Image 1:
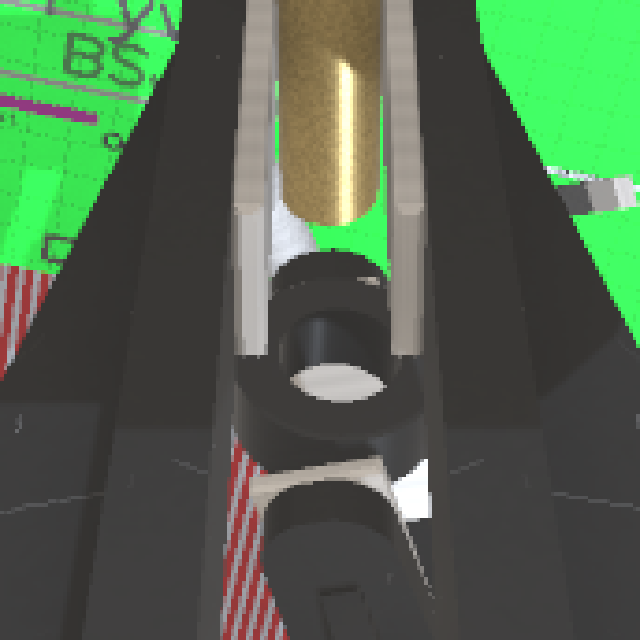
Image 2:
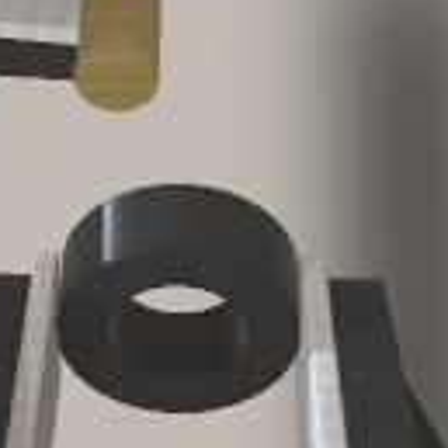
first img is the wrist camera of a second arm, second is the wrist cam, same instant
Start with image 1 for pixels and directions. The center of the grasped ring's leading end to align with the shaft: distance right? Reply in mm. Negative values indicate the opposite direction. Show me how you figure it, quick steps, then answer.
Leading end at (339, 353), shaft at (329, 190)
Gap along the axis ≈ 22.6 mm
Pushed straight on, it lands at (340, 139)
Its miss has a component of 11.0 px right
Scale that way ≈ 14.27 px/mm
Offset = 11.0 / 14.27 = 0.8 mm
Answer: -0.8

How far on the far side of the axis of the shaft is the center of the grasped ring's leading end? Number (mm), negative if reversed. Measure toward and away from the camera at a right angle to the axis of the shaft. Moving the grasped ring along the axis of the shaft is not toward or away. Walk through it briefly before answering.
Image 1: leading end at (339, 353), shaft at (329, 190)
Image 2: leading end at (179, 266), shaft at (116, 79)
Let g be the gap along the axis, d the offset away from image 1's camera, and s the offset to the right in image 1
s ≈ 0.8 mm
In image 1 it looks 12.6 mm out along the axis: 0.72 g - 0.7 d = 12.6
In image 2 it looks 5.1 mm across the axis (right is positive): 1.0 d - 0.06 s = 5.1
Solving: g = 22.5 mm, d = 5.1 mm
Answer: 5.1

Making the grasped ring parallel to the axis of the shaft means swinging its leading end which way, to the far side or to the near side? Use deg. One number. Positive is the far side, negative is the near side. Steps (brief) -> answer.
Leading end at (339, 353)
10 mm back along its center line: (333, 438)
If it were straight, that would be at (339, 437)
The difference has a component of 1.0 px to the near side
At about 9.86 px/mm, that's 1.0 / 9.86 = 0.1 mm
Its back end leans asin(0.1 / 10) = 1° that way, so its leading end points to the far side
Answer: -1
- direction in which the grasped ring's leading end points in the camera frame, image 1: [0.04, -0.81, -0.59]
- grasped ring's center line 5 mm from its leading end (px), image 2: (178, 318)
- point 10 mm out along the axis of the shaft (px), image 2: (112, 159)
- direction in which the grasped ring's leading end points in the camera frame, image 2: [0.04, -0.70, 0.71]
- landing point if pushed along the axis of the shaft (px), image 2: (182, 71)
